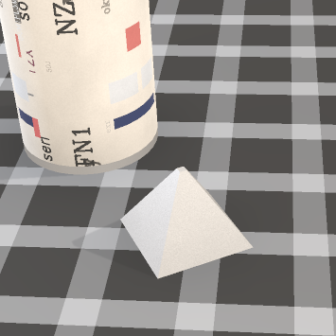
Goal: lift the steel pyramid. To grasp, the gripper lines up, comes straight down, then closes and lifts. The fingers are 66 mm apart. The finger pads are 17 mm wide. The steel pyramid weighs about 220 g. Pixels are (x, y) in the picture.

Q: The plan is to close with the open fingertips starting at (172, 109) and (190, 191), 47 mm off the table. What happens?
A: The fingers miss it, and close on air.
